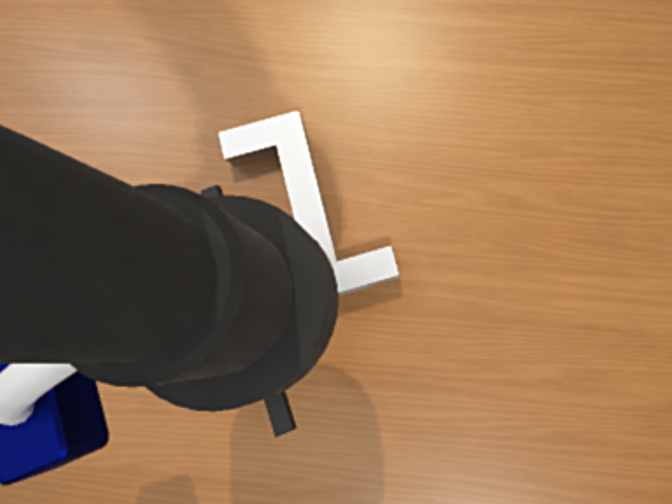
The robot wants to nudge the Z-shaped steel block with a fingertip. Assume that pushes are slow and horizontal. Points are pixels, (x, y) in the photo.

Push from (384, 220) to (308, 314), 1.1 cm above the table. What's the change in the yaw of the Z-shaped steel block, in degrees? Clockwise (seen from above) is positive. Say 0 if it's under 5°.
34
